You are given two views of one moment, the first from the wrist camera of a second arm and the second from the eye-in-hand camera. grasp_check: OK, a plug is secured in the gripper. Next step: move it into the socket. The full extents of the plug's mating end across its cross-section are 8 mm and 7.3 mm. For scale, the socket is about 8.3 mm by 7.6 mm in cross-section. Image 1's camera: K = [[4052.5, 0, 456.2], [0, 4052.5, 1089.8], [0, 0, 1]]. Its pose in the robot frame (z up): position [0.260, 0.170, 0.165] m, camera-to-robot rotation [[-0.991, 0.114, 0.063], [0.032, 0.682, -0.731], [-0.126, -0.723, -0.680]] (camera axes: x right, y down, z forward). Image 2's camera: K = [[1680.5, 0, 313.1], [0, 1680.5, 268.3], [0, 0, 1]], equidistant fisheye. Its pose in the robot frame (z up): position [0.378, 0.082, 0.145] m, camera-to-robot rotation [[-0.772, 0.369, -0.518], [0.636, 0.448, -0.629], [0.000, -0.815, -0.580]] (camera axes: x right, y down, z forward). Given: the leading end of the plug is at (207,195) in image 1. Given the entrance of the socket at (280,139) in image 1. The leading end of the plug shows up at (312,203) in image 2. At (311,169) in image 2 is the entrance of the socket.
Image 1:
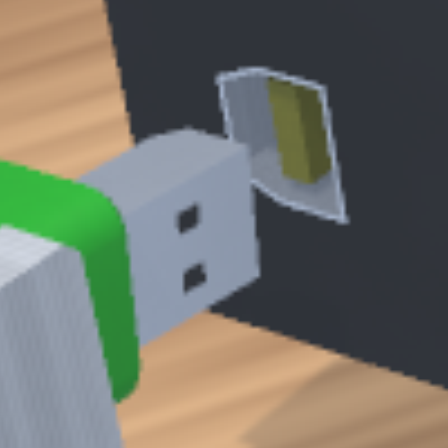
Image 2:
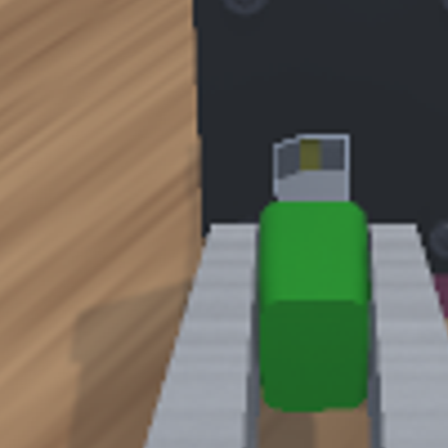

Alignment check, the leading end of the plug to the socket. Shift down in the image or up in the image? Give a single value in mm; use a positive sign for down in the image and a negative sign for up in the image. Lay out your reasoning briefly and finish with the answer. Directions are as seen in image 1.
Tip at (207,195), socket at (280,139)
Gap along the axis ≈ 6.7 mm
Pushed straight in, it lands at (281,139)
Its miss has a component of 0.9 px down in the image
Scale that way ≈ 17.67 px/mm
Offset = 0.9 / 17.67 = 0.1 mm
Answer: -0.1

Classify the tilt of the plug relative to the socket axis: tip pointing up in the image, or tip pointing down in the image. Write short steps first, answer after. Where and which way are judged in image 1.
Tip at (207,195)
10 mm back along its center line: (91,262)
If it were straight, that would be at (93,281)
The difference has a component of 17.0 px up in the image
At about 18.39 px/mm, that's 17.0 / 18.39 = 0.9 mm
Its back end leans asin(0.9 / 10) = 5° that way, so its tip points down in the image
Answer: Down
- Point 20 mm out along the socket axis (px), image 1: (53,311)
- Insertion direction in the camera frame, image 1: [0.61, -0.60, 0.52]
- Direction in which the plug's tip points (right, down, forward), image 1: [0.61, -0.51, 0.61]
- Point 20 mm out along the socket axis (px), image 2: (310,275)
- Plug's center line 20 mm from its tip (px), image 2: (313,294)
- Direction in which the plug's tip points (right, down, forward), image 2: [-0.01, -0.47, 0.88]
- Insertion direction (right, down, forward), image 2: [0.00, -0.58, 0.81]
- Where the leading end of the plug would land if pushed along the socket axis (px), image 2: (312,169)
